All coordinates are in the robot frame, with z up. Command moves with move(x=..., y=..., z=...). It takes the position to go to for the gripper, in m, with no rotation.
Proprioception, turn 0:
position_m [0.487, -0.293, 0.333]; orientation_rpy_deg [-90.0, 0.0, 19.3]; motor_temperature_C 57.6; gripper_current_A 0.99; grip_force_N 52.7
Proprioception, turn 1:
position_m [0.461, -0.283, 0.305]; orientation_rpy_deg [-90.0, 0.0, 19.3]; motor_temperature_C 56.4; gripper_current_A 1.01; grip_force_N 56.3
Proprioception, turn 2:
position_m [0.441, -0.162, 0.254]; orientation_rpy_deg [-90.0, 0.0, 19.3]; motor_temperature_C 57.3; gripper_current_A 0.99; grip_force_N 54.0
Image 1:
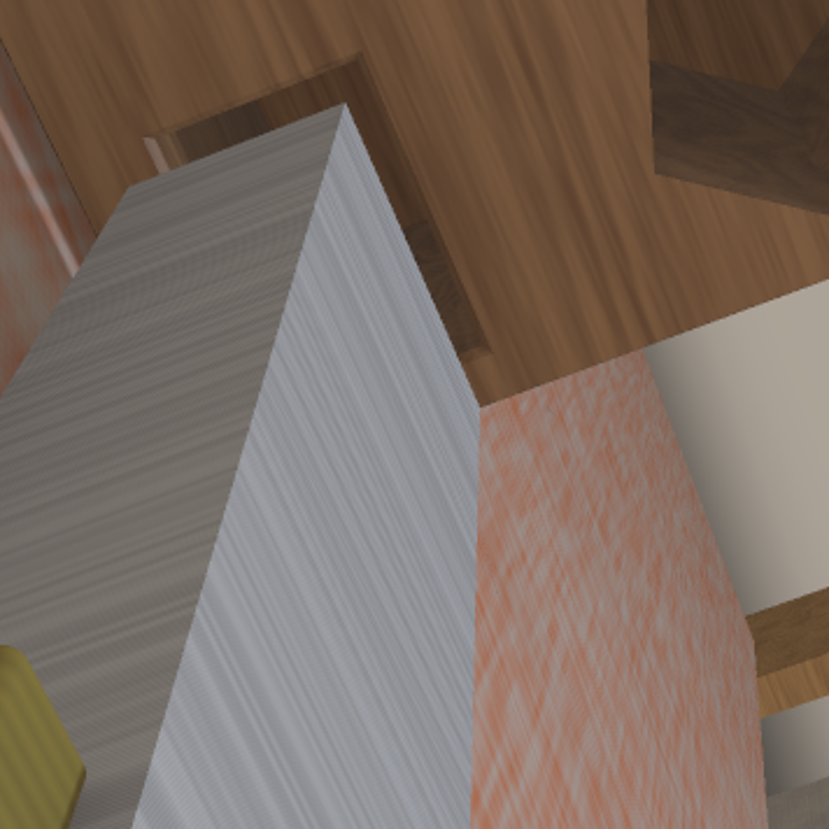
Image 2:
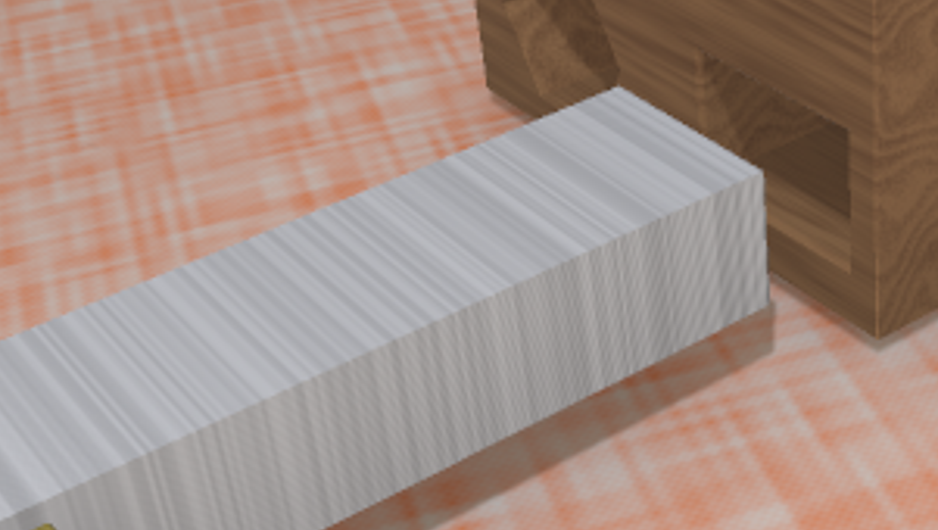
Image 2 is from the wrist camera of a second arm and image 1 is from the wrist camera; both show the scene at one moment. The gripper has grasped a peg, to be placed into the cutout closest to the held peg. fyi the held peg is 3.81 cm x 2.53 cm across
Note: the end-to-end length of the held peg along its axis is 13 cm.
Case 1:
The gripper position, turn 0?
[0.487, -0.293, 0.333]
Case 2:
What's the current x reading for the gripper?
0.441 m
